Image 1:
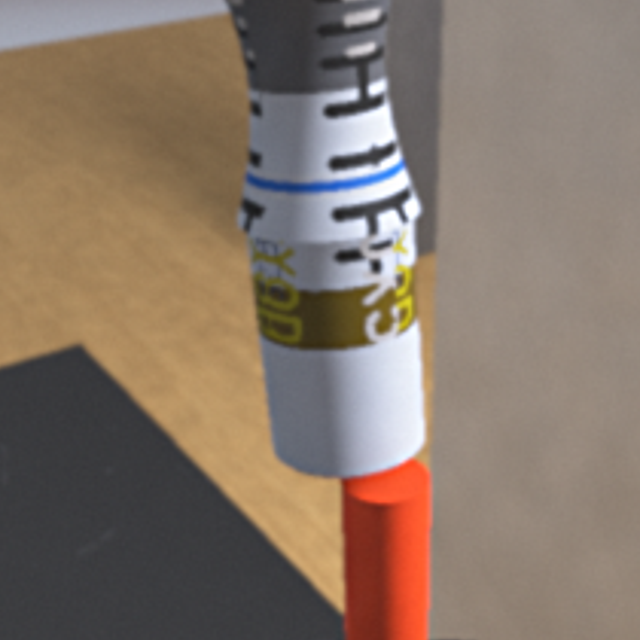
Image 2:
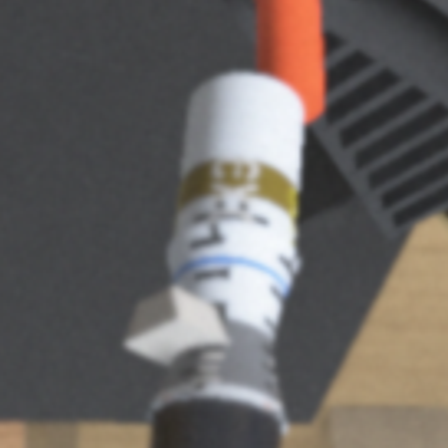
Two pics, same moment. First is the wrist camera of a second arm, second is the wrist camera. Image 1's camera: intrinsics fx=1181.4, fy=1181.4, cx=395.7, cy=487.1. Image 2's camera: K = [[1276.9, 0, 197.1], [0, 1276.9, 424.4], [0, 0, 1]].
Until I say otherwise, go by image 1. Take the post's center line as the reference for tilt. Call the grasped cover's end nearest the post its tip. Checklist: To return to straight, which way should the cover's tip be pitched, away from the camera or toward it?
The tip should be pitched 4° away from the camera.
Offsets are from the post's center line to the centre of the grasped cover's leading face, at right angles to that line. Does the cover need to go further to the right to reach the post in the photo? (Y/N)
Y
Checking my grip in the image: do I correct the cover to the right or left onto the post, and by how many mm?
Right, 2.3 mm
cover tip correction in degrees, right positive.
-3
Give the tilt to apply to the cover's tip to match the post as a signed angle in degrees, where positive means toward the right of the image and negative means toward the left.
-3°
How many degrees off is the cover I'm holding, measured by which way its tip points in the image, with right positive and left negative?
3°
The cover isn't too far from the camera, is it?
Yes, it is.
